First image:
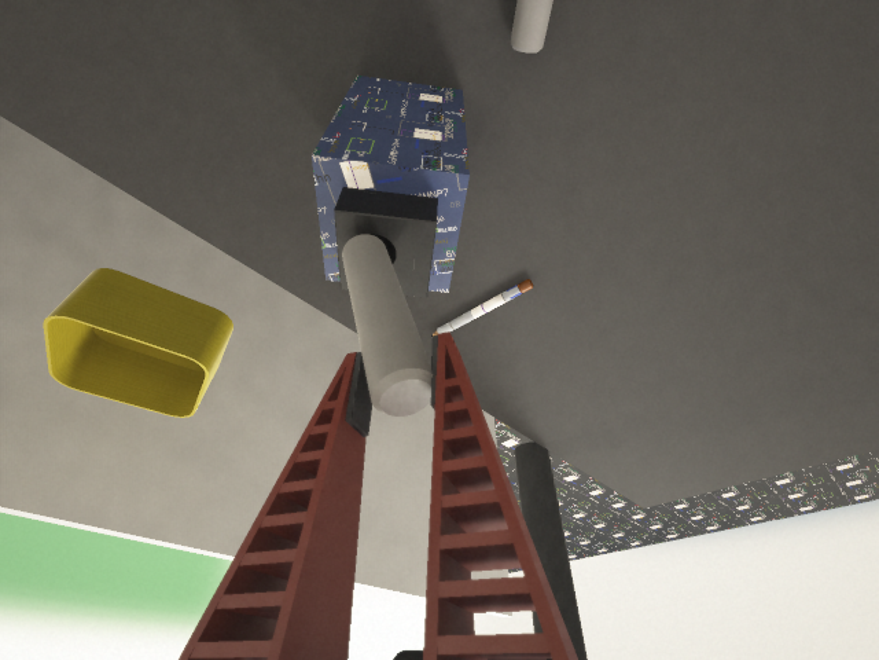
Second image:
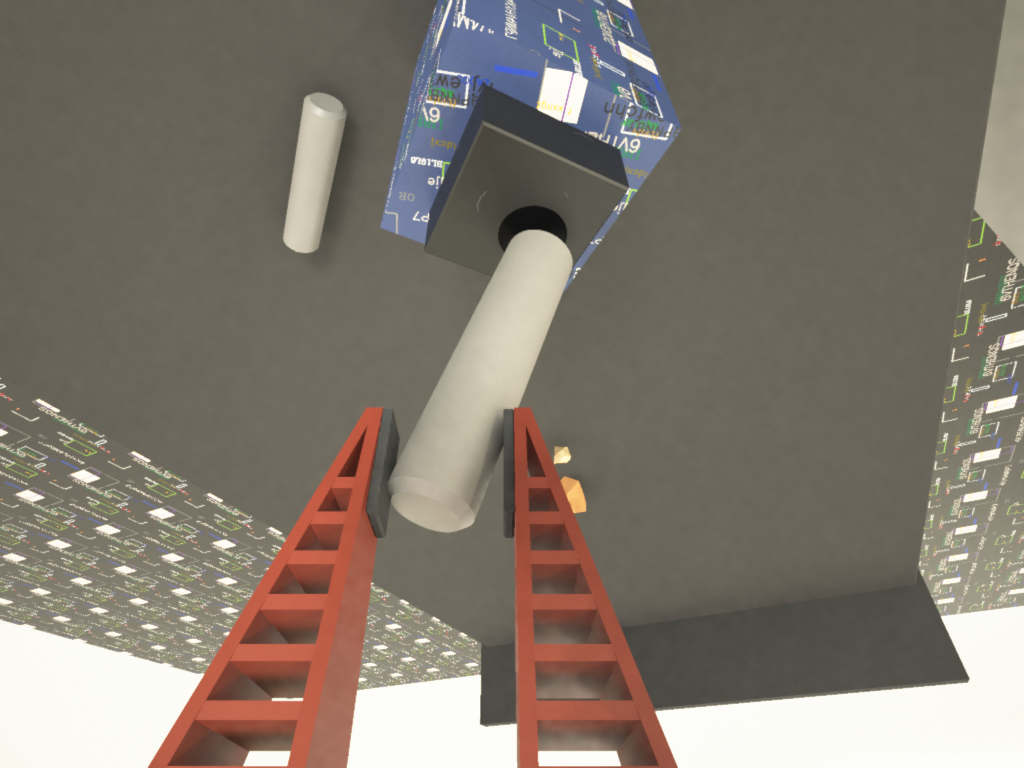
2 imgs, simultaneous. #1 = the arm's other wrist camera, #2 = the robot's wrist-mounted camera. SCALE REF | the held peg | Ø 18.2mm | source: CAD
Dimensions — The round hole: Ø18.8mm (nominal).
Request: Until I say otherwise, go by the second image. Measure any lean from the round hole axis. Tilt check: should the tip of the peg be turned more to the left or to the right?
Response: left
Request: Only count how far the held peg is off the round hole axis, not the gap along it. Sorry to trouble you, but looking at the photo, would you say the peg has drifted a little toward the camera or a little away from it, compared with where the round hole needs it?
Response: away
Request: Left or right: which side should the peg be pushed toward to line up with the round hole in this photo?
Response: left
